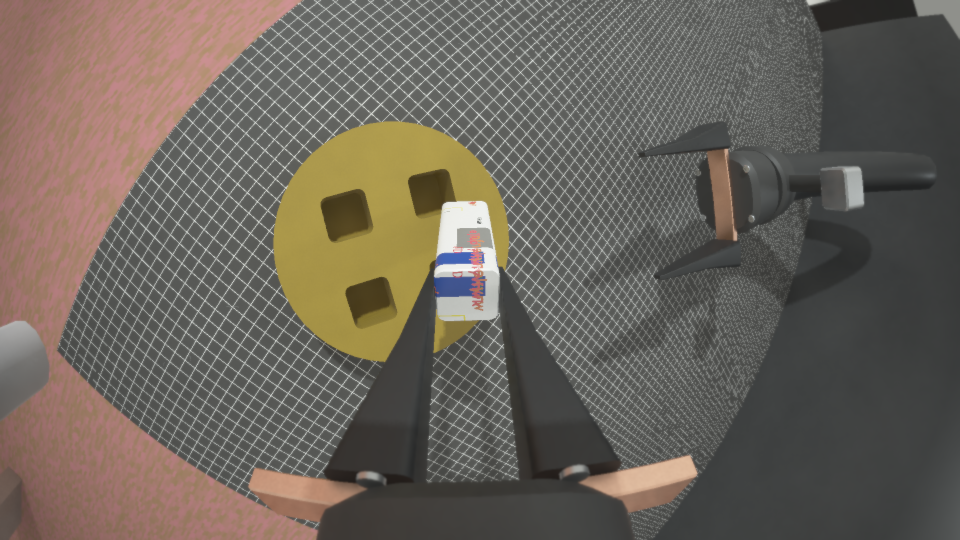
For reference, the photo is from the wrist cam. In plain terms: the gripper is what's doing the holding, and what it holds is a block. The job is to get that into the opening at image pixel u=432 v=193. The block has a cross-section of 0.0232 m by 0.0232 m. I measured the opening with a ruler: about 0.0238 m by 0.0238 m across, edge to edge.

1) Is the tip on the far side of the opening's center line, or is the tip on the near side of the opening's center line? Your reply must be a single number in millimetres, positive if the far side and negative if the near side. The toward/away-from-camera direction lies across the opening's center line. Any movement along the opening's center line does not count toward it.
11.7
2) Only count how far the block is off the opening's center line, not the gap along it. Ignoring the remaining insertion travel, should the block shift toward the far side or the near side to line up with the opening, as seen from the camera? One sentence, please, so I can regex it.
It should shift toward the near side.
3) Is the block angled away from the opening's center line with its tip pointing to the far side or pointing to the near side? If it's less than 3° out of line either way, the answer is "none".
far side
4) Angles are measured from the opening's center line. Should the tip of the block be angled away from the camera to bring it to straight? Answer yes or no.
no
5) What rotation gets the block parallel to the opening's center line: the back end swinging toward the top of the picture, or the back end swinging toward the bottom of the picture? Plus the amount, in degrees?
22° up
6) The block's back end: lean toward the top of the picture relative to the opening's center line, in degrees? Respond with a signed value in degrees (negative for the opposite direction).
-22
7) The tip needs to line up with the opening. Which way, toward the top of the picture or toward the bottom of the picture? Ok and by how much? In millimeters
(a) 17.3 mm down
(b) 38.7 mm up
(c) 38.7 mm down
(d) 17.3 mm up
d
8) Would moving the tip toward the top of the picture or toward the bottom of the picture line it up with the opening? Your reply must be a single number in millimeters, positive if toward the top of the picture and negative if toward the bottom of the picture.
17.3
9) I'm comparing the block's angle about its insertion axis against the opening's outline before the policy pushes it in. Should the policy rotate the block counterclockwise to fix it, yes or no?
Yes.
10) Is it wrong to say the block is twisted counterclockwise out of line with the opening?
Yes
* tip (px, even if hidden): [465, 222]
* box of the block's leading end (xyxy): [442, 201, 486, 241]
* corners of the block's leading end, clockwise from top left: [442, 202], [486, 201], [486, 240], [444, 241]
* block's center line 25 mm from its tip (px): [465, 244]
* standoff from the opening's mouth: 11.8 mm
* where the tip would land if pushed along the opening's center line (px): [457, 222]
